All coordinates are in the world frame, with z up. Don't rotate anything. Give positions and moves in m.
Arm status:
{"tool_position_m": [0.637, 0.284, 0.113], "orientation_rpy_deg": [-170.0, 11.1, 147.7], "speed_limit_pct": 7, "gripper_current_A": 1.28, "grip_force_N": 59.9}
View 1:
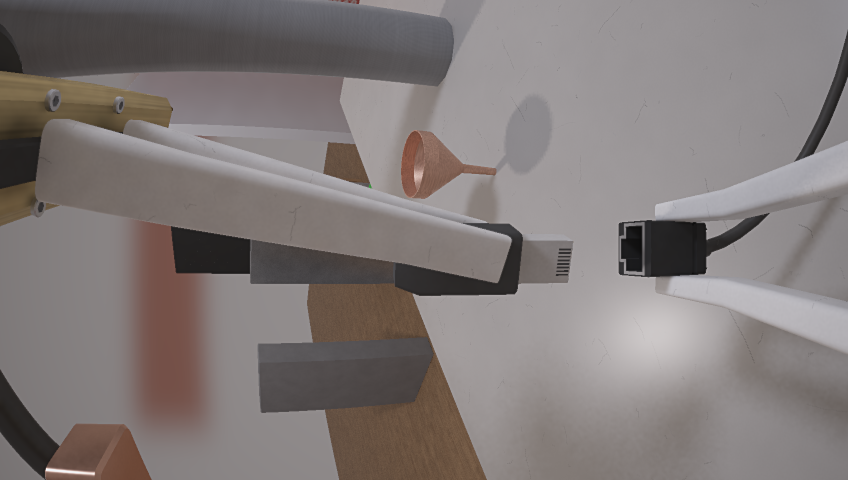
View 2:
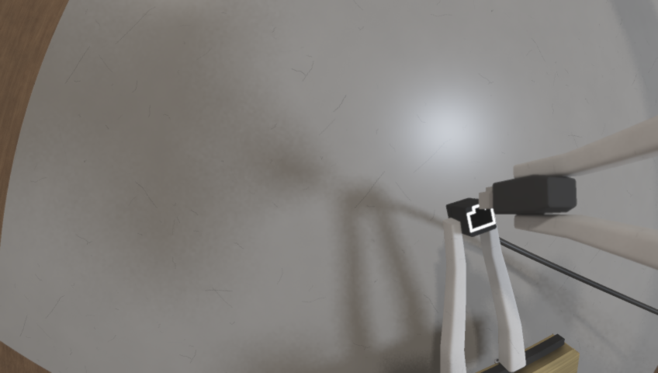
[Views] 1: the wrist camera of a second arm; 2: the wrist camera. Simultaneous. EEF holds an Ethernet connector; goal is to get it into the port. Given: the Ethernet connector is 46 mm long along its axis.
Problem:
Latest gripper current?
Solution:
1.28 A
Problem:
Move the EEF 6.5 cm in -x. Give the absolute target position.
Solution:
[0.572, 0.284, 0.113]
